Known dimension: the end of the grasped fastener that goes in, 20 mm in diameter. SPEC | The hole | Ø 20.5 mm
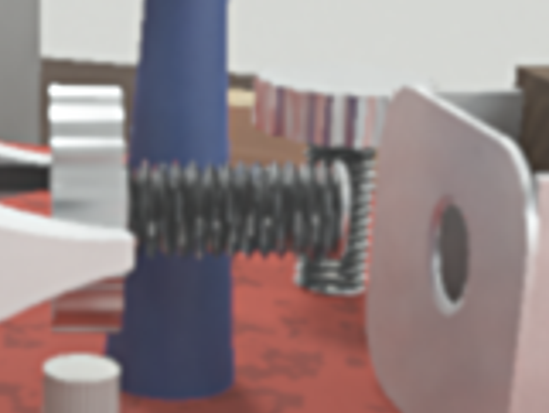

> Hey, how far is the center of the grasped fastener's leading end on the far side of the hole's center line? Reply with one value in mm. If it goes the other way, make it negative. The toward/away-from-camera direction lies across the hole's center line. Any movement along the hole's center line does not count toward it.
-1.7
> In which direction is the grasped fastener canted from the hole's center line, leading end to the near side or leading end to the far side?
Near side
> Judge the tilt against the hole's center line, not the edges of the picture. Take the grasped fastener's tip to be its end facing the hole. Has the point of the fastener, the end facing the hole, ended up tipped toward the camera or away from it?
Toward the camera
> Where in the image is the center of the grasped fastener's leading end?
(341, 211)
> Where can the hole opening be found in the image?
(447, 254)
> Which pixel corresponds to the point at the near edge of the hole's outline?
(466, 255)
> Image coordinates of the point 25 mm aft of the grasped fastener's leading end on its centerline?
(216, 210)
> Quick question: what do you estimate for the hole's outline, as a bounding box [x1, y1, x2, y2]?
[430, 204, 465, 305]
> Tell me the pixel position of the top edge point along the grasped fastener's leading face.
(342, 165)
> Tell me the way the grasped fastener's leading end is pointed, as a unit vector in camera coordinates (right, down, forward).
[1.00, 0.00, 0.05]
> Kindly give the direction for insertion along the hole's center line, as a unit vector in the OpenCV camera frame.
[0.99, -0.02, 0.15]
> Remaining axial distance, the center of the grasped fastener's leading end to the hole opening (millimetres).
22.6 mm
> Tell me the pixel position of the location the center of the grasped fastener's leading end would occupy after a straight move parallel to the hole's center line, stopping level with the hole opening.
(450, 210)
